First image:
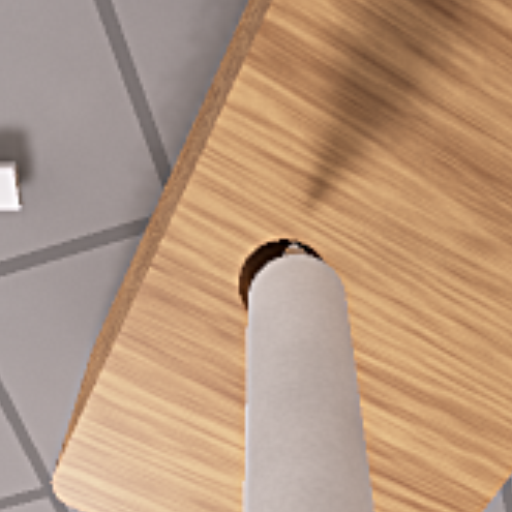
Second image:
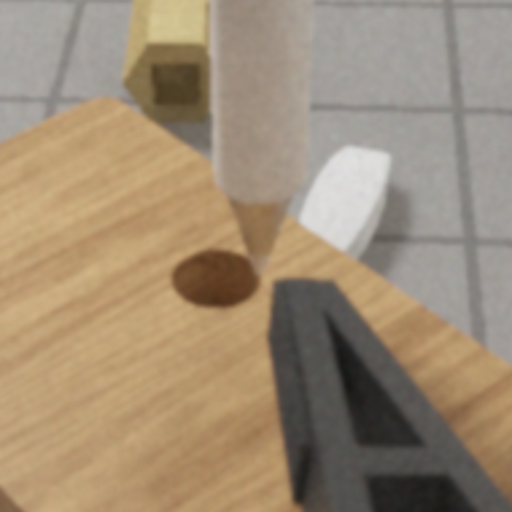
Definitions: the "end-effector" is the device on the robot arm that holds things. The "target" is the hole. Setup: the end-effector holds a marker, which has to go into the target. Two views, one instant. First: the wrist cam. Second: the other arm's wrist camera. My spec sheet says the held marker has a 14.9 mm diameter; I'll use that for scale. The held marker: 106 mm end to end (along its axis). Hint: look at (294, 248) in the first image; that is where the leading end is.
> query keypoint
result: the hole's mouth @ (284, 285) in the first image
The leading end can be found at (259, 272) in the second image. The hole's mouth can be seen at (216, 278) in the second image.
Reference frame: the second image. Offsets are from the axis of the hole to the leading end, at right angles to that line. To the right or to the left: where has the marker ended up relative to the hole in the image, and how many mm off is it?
To the right, 7.5 mm
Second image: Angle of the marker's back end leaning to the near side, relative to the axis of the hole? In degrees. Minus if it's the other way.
1
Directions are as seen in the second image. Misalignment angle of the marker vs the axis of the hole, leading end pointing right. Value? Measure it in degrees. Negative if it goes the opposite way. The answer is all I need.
1
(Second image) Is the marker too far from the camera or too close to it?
Too close to the camera, by 4.4 mm.
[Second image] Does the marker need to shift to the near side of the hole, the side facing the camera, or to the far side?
far
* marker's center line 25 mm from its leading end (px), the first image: (297, 313)
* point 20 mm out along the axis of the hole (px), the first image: (283, 335)
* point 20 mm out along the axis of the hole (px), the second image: (216, 188)
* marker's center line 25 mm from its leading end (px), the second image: (260, 155)
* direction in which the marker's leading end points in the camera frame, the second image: [0.08, 0.70, 0.70]
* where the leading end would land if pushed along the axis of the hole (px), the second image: (258, 295)
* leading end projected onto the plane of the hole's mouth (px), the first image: (294, 236)
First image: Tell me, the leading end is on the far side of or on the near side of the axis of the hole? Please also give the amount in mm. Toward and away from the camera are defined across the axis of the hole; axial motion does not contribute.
8.6 mm to the near side
